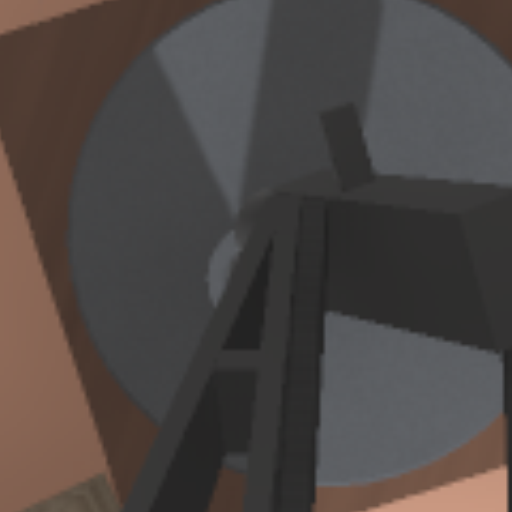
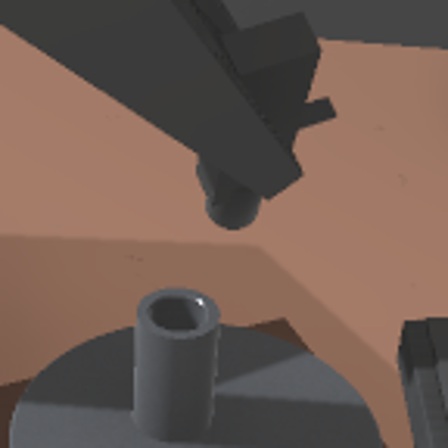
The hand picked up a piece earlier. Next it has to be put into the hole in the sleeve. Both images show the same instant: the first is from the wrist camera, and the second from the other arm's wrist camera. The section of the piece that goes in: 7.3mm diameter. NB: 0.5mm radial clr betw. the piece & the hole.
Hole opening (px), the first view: (269, 279)
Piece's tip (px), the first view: (271, 229)
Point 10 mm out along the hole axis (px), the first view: (259, 289)
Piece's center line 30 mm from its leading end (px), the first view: (440, 258)
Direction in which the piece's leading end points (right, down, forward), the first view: [-0.49, -0.04, 0.87]
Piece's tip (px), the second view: (231, 207)
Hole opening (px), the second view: (178, 312)
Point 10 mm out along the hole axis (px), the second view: (181, 256)
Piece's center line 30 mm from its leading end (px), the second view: (259, 90)
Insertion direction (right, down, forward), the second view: [-0.01, 0.80, 0.60]
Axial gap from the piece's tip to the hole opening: 19.4 mm
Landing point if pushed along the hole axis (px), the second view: (222, 319)
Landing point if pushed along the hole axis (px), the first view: (288, 216)
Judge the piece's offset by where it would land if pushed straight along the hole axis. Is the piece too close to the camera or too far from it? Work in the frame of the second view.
Too close
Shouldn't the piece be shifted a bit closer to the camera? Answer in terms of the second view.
No
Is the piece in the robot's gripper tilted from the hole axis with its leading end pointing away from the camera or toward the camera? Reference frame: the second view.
Away
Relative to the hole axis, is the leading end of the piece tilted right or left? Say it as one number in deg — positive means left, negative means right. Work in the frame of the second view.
4
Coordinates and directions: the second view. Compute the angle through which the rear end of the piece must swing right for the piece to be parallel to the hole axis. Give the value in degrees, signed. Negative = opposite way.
-4
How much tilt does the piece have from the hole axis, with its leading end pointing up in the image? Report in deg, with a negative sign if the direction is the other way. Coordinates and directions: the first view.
1
